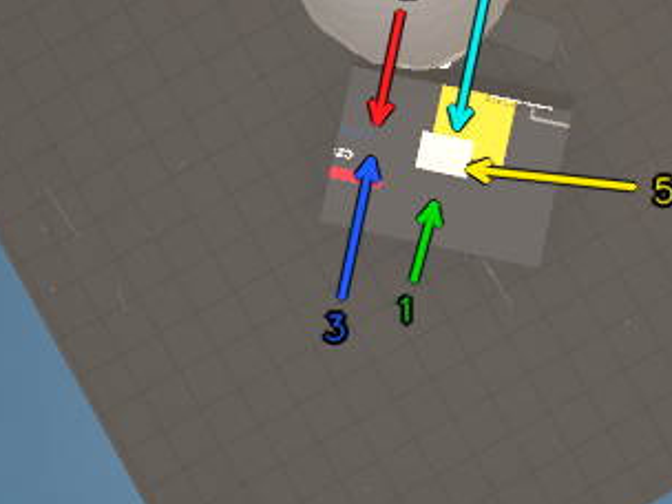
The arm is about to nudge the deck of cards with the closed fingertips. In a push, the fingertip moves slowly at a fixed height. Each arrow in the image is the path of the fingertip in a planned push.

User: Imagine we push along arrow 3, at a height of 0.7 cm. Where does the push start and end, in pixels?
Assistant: From (341, 296) to (371, 160)

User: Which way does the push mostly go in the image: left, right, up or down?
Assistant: up

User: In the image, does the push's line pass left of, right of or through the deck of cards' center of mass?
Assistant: Left of it

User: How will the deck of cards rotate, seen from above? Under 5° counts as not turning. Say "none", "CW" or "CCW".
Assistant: CW
